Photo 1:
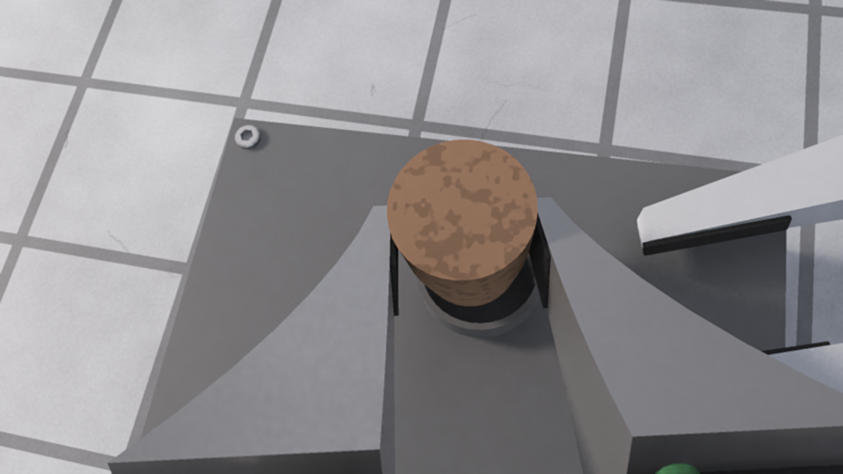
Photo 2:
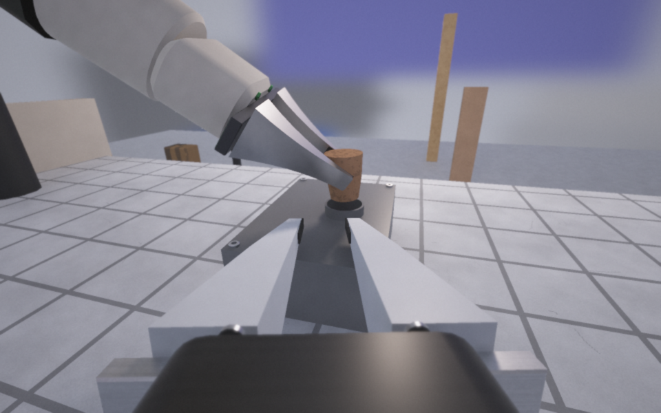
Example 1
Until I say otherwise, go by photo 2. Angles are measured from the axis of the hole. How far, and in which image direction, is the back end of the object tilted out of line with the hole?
2° to the left
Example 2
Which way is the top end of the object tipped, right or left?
It's tipped left.
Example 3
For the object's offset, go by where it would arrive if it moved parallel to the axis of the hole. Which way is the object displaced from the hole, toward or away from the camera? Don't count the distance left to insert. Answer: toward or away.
away
